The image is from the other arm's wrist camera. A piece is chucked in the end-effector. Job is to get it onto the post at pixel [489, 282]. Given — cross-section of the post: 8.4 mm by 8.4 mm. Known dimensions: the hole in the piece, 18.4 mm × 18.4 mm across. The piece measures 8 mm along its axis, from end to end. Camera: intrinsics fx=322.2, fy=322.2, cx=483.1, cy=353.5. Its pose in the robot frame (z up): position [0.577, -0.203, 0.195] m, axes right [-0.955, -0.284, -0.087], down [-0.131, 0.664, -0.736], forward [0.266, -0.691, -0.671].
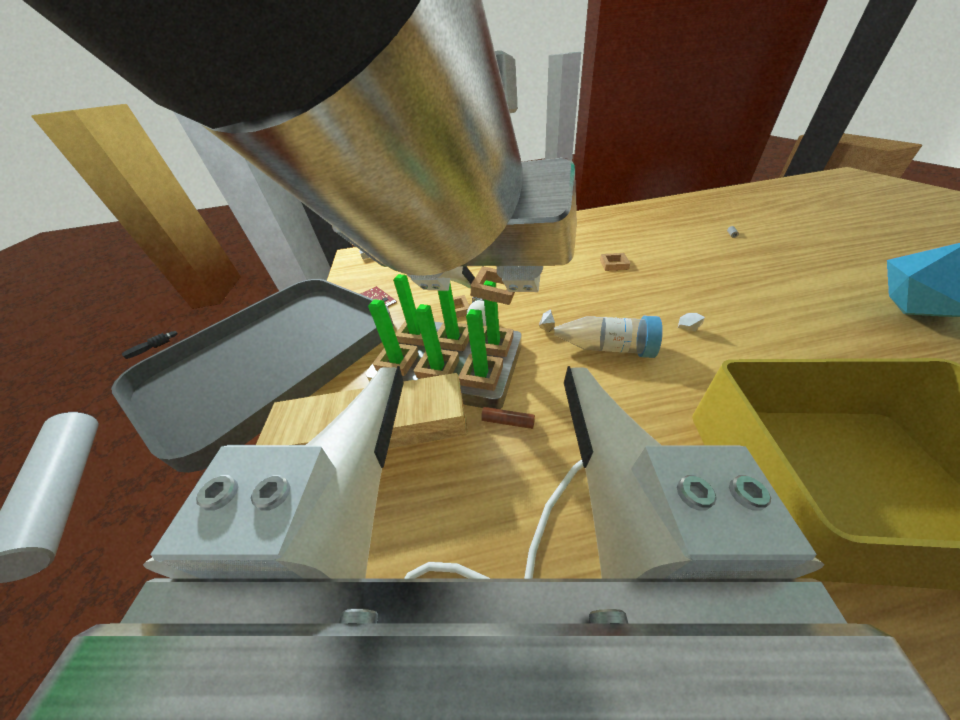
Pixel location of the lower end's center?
(494, 289)
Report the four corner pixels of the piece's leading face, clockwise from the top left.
(481, 275), (518, 284), (509, 305), (469, 296)
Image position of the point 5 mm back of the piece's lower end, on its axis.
(495, 283)
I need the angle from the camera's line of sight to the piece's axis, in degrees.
57°
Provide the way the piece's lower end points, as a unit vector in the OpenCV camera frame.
[-0.07, 0.71, 0.70]
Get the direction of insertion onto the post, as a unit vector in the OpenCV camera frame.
[0.09, 0.74, 0.67]
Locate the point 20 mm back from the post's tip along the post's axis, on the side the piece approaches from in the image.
(486, 257)
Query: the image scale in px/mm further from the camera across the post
0.7
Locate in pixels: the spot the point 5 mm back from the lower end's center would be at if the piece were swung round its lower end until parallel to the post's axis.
(494, 283)
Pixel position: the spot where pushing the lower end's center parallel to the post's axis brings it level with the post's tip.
(495, 292)
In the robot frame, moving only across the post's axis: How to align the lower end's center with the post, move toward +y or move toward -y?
-y
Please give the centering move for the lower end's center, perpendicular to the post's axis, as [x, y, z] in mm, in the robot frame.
[8.0, -13.0, 0.0]
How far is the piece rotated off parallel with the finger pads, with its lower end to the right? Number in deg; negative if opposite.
-13
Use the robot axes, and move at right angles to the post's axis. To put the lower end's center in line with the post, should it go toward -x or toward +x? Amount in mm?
+x, 8.0 mm
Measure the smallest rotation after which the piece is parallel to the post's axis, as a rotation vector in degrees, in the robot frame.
[0, 9, 0]
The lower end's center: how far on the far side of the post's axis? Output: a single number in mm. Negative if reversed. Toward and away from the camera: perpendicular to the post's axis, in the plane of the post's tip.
-14.8
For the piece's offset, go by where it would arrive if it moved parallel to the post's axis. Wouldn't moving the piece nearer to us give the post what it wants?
No
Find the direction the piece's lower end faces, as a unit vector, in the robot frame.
[0.16, 0.00, -0.99]
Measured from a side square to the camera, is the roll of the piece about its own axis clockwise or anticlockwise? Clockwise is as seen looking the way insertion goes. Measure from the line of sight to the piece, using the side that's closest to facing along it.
Clockwise
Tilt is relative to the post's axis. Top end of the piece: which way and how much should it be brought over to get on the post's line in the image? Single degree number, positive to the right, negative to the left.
-9°
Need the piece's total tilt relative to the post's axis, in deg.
9°
